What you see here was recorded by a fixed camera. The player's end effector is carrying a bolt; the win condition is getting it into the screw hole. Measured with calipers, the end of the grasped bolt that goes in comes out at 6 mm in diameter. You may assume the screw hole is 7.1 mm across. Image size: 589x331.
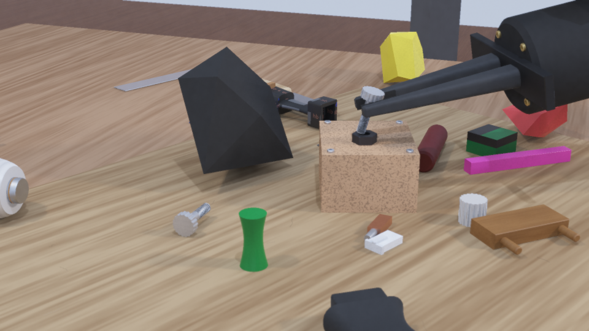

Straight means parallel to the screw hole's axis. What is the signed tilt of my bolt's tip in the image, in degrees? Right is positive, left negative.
-15°

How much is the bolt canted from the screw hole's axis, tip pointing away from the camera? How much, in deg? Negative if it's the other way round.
+4

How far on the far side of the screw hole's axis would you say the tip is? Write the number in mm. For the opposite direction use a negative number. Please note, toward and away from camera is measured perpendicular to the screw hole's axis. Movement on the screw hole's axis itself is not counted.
-0.5

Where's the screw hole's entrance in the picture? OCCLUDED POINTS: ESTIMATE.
(364, 133)

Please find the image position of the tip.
(360, 131)

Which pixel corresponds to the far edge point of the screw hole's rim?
(364, 131)

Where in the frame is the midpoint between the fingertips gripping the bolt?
(359, 107)

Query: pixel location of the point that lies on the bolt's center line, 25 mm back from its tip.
(372, 96)

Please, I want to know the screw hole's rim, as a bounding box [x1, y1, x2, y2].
[359, 131, 370, 134]

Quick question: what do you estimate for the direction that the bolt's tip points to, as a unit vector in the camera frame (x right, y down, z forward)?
[-0.25, 0.87, 0.43]

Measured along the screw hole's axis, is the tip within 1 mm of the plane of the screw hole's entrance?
yes

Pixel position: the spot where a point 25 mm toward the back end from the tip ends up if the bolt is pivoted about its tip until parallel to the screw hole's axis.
(361, 93)

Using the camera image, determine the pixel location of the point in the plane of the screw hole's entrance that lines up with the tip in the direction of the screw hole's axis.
(360, 133)
